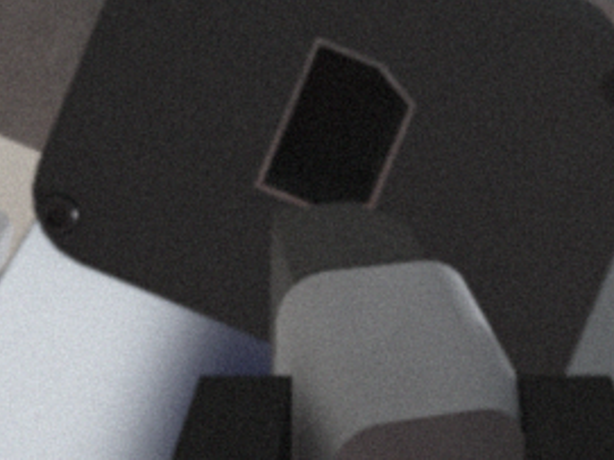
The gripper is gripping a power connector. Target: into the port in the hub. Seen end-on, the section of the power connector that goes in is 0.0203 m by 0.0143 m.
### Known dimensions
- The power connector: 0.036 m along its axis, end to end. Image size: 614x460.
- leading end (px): [339, 295]
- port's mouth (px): [339, 134]
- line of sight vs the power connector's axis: 30.9°
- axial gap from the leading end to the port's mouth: 39.5 mm
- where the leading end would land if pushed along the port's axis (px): [354, 173]
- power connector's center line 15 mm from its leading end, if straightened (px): [330, 363]
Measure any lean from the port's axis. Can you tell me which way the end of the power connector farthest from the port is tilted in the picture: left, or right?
Right
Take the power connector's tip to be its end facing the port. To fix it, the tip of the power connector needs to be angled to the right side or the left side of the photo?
It needs to be angled to the right side.
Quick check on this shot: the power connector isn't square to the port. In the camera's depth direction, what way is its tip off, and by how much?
Toward the camera, 4.3°
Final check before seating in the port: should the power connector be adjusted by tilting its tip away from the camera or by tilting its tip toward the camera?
It should be adjusted by tilting its tip 4.3° away from the camera.
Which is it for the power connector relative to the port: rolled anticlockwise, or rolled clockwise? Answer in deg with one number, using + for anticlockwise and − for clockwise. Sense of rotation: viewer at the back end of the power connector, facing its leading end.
22.6
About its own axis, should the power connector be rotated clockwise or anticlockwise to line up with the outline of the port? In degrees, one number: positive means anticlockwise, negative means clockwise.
-22.6
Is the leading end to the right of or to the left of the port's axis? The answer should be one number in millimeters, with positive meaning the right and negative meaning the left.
2.8
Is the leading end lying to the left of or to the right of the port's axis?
right
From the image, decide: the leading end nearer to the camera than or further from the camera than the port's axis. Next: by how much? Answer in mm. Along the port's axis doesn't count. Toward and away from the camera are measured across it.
5.0 mm further
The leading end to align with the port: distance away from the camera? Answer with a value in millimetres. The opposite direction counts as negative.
-5.0
